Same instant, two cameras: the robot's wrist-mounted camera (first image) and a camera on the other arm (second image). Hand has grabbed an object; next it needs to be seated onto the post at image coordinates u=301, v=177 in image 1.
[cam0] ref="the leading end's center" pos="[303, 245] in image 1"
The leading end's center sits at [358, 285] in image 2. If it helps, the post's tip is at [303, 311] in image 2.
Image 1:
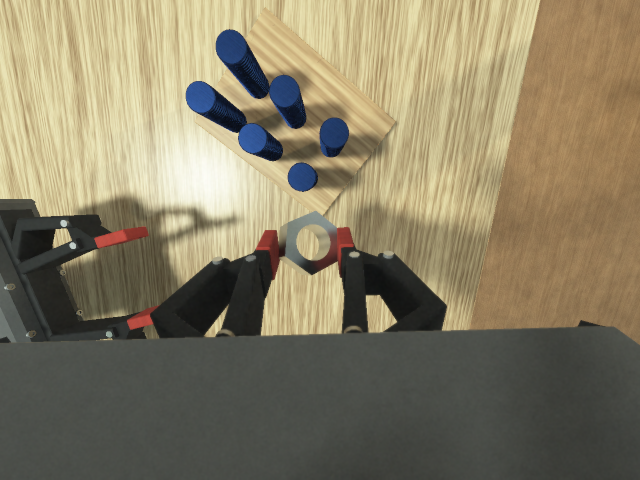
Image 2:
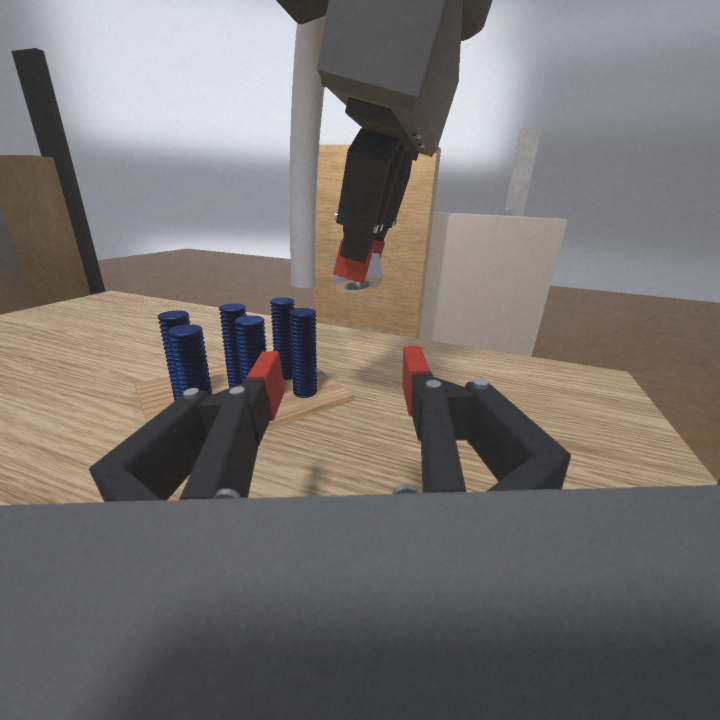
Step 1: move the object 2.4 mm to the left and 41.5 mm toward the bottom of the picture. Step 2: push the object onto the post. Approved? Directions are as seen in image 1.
Not yet. That move goes the wrong way. Swing the object's tail end 24.1° to the left and 18.4° toward the bottom of the picture, pivoting on its leading end. Move the object 2.4 mm to the left and 41.5 mm toward the top of the picture. Then push it straight on.
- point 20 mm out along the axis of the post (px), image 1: [298, 176]
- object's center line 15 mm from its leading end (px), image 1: [312, 242]
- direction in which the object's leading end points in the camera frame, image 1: [-0.40, 0.12, 0.91]
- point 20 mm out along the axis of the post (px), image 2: [302, 284]
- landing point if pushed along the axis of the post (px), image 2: [357, 317]
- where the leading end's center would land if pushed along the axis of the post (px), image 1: [306, 237]
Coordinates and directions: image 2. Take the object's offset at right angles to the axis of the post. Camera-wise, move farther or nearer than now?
Farther
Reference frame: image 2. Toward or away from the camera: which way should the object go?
Away from the camera
